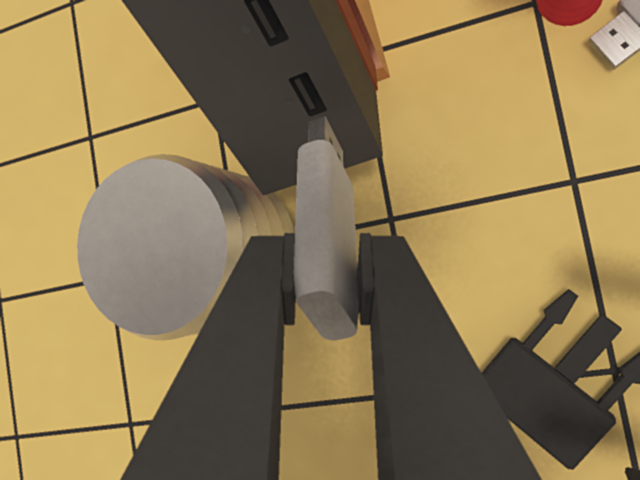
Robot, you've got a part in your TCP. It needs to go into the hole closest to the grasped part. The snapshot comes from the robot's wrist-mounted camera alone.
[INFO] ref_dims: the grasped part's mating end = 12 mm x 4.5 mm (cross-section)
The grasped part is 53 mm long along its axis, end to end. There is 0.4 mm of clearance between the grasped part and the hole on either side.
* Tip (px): (325,136)
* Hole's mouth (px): (308,95)
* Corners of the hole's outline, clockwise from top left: (287,78), (306,71), (327,110), (309,117)
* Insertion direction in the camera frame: [0.00, -0.75, 0.66]
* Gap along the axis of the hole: 11 mm
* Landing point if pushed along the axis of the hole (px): (325,110)
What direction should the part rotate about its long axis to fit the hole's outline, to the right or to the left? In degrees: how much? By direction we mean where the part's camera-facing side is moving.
2 degrees left
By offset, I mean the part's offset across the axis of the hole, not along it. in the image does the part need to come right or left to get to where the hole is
left
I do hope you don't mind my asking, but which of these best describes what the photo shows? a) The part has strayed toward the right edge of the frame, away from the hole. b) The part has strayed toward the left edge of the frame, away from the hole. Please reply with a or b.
a
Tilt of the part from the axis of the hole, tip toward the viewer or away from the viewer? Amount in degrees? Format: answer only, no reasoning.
0 degrees
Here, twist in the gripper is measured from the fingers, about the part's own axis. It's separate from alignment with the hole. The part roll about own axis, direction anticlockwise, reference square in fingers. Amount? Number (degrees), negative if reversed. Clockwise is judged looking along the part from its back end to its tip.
22
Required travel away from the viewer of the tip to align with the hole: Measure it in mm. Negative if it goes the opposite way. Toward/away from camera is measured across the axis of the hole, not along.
-5
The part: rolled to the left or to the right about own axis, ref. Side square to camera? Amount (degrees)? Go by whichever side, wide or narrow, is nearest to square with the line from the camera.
21 degrees left
